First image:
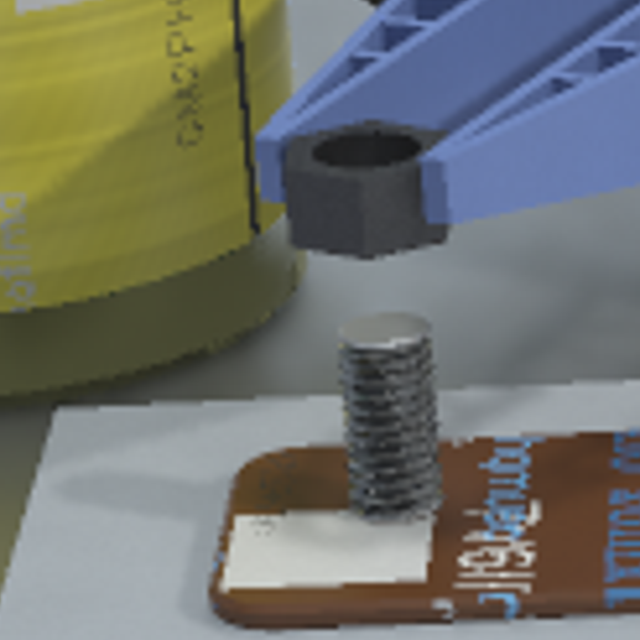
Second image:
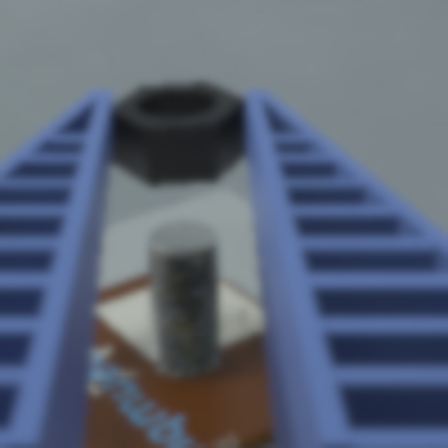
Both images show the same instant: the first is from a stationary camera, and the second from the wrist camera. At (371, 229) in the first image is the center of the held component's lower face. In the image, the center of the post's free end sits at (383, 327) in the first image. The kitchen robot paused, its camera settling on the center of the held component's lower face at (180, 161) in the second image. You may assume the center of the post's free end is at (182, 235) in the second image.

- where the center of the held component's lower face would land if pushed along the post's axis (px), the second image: (182, 232)
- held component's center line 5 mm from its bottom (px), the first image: (367, 171)
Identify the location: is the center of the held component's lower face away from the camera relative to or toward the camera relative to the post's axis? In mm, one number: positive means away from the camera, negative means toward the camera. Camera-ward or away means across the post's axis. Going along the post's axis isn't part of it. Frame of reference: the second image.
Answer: +0.6
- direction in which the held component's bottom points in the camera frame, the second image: [0.06, 0.96, 0.28]
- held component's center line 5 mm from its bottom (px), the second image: (177, 118)
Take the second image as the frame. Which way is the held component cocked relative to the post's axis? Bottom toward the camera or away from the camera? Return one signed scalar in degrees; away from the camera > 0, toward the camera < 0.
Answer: -1
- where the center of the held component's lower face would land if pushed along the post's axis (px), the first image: (379, 330)
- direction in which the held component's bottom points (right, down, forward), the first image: [0.06, 0.88, 0.47]
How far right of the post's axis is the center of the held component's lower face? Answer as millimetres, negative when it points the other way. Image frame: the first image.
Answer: -0.4
